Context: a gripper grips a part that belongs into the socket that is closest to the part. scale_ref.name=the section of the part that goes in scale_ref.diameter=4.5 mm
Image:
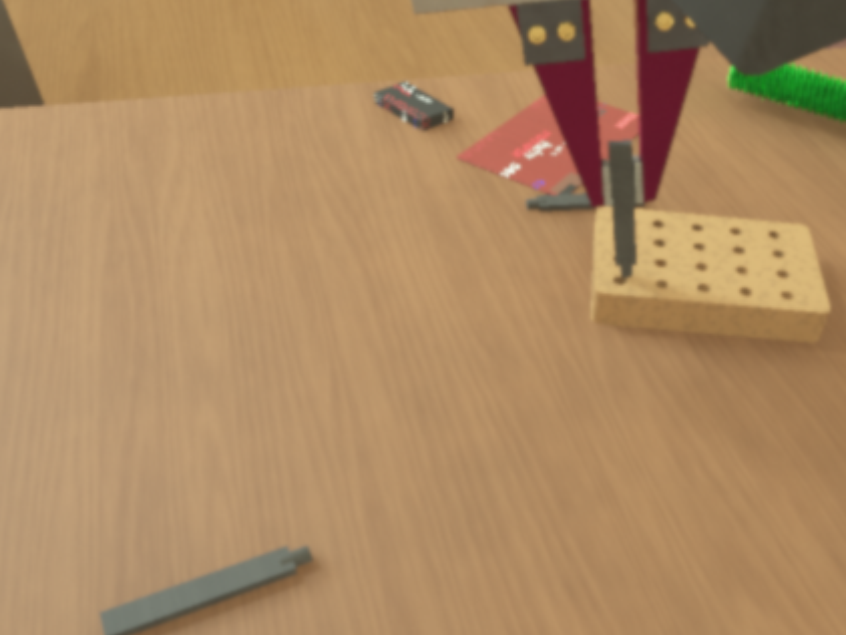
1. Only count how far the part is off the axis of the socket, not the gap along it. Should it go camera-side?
Yes.
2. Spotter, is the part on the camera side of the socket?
No
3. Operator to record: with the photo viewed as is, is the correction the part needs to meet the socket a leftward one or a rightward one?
Leftward
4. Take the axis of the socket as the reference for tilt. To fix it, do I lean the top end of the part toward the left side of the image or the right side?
Right side
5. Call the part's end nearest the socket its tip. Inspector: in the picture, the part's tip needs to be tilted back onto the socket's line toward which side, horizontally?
Left
